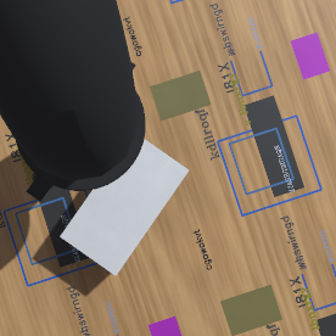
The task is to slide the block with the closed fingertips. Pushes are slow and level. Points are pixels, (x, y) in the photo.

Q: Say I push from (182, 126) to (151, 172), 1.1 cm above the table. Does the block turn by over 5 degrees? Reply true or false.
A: false
